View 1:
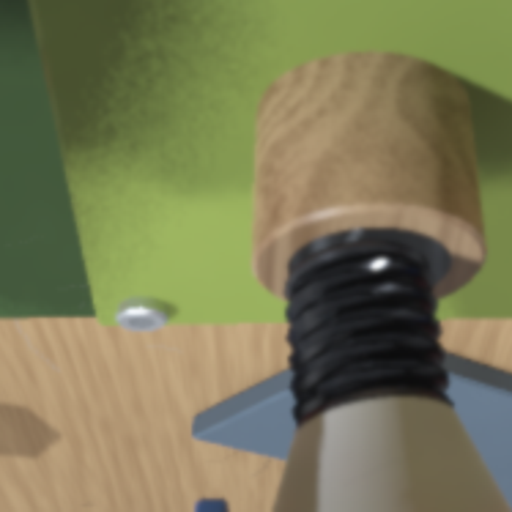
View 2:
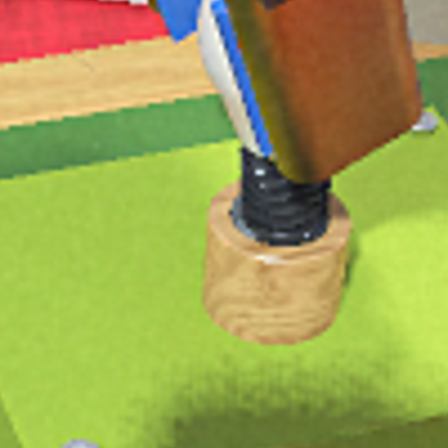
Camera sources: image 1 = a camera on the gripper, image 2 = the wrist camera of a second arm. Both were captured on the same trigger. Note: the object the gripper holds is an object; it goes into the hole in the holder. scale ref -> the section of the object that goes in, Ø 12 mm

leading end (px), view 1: [357, 274]
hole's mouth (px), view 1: [370, 266]
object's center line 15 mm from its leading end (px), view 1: [381, 478]
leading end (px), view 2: [284, 216]
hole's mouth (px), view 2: [280, 215]
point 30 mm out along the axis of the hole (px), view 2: [303, 5]
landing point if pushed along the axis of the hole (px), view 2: [283, 219]
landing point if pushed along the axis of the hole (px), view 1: [357, 267]

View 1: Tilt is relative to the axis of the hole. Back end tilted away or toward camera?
toward

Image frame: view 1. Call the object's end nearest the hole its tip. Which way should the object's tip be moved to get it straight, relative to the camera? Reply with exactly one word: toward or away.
toward
